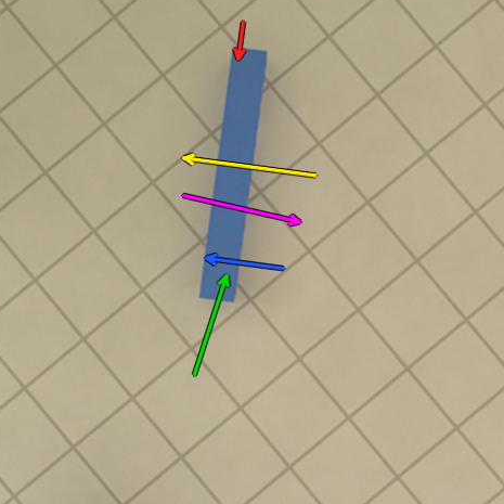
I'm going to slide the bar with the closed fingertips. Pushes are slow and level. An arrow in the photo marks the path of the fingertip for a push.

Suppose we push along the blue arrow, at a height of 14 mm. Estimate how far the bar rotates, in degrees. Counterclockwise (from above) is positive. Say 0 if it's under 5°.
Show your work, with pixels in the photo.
The push goes from (282, 268) to (206, 258).
In the photo, it goes mostly left.
The center of mass is at (233, 176).
The push's line passes below the center of mass.
Pushing left, below the center of mass, turns it clockwise.
Answer: -18
